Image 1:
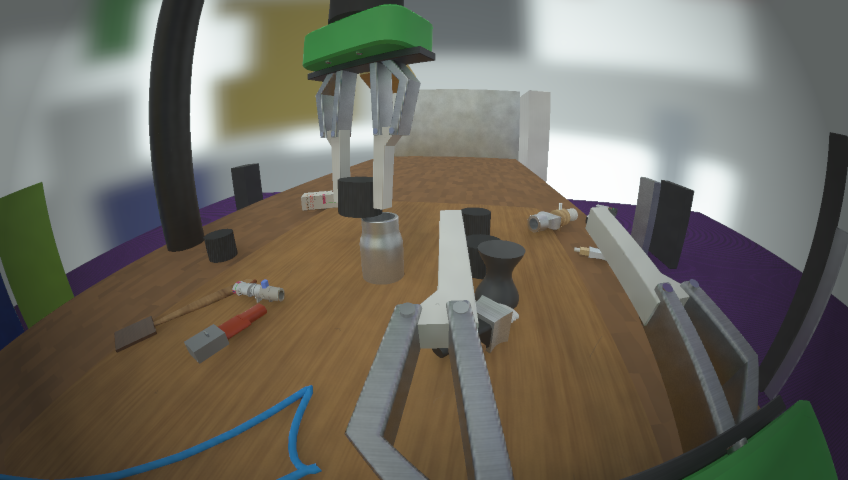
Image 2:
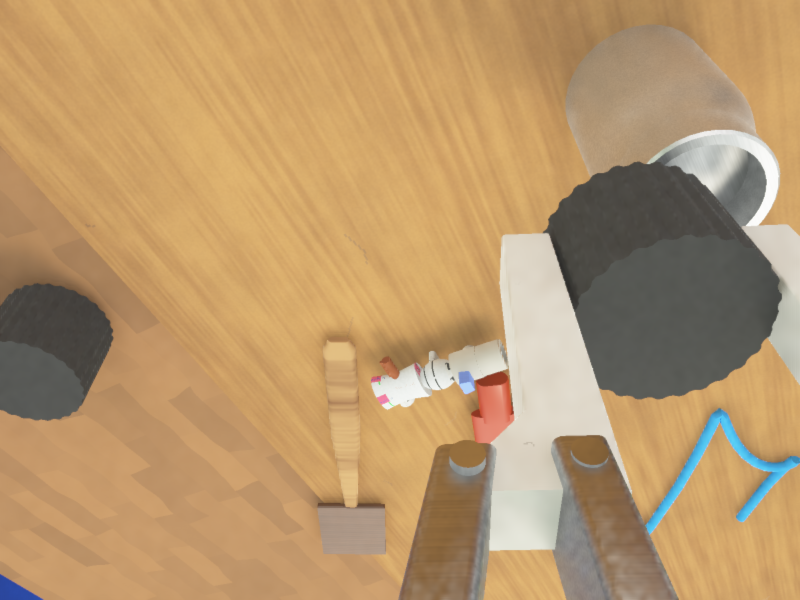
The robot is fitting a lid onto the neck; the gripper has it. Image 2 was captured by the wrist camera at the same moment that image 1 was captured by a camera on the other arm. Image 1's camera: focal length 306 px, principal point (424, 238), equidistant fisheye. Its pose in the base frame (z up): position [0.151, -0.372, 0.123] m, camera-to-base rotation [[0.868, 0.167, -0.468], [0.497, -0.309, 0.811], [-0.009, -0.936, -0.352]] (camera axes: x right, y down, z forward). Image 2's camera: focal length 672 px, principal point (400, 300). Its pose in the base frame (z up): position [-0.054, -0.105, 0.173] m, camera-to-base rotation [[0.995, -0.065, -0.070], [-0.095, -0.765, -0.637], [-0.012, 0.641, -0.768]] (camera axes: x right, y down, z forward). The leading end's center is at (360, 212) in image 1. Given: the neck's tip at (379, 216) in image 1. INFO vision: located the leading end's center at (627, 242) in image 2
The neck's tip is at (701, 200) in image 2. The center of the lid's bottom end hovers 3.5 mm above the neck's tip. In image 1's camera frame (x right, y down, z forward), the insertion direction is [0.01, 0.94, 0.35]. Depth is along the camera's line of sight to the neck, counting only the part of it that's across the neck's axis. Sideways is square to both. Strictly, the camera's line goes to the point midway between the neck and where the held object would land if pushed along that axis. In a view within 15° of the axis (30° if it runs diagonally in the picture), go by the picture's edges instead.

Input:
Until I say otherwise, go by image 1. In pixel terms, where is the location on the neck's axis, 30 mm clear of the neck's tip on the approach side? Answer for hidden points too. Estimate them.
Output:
(377, 180)
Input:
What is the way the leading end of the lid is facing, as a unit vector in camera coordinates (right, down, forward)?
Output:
[-0.05, 0.95, 0.31]
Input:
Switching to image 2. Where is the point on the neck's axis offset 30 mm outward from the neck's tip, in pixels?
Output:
(759, 292)
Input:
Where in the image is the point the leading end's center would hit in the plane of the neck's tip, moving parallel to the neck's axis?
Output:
(623, 233)
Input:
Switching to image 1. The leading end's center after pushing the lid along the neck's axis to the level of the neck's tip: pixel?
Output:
(360, 216)
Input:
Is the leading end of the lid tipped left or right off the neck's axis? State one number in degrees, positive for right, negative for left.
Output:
-4
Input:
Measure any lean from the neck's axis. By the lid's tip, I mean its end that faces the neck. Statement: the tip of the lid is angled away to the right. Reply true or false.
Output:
false
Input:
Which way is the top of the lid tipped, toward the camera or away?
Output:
away
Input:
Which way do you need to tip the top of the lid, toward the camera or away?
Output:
toward
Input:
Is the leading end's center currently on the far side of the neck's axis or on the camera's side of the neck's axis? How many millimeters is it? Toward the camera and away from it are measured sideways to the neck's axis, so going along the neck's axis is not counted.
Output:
4.5 mm to the far side
